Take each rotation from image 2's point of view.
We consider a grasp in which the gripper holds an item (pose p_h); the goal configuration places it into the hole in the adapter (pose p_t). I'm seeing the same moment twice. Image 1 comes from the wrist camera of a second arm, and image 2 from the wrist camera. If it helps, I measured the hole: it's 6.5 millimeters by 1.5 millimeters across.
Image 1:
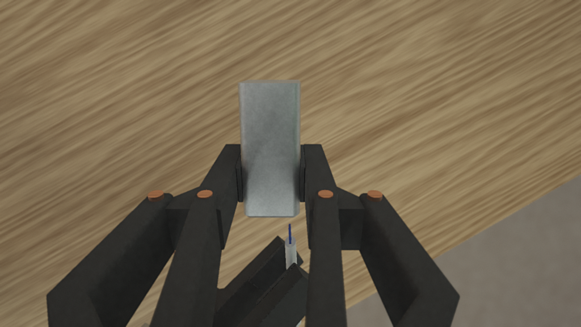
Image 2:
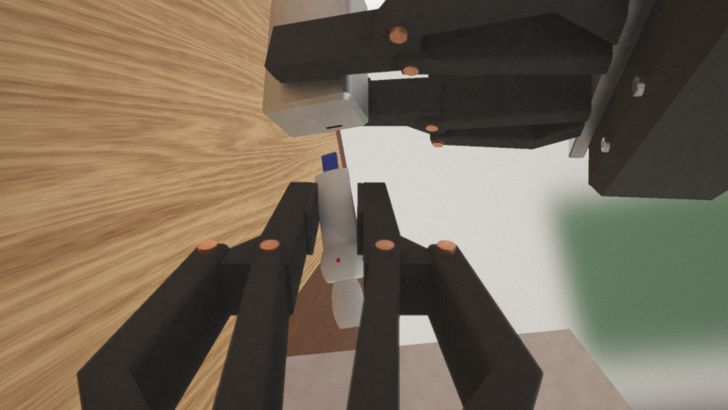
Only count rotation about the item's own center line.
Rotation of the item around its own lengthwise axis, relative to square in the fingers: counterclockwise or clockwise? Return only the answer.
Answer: counterclockwise
